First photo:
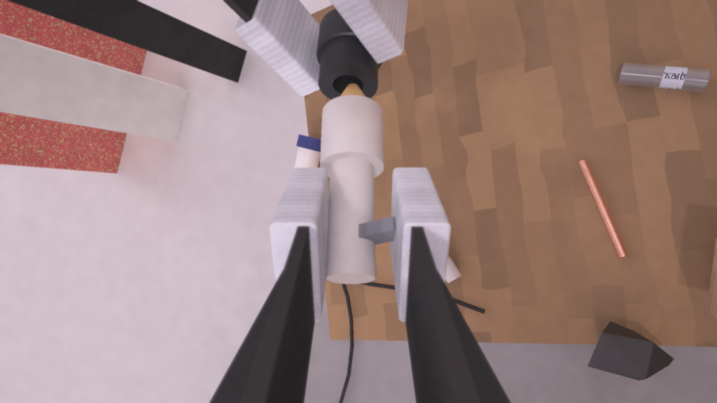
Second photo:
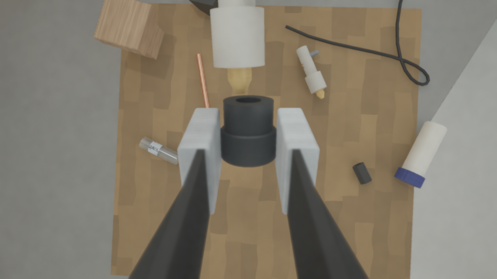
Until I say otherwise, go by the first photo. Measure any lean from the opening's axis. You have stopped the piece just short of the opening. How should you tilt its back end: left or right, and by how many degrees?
Left, 2°
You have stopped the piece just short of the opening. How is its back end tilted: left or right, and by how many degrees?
Right, 2°
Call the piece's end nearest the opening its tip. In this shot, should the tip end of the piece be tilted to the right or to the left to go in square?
It should be tilted to the right.
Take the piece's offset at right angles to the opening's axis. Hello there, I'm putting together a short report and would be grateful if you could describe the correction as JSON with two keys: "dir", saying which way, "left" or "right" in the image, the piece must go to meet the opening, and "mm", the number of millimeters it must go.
{"dir": "left", "mm": 2}
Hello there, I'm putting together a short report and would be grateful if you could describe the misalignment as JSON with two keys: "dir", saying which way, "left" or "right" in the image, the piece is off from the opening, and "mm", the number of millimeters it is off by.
{"dir": "right", "mm": 2}
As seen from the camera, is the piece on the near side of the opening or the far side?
near
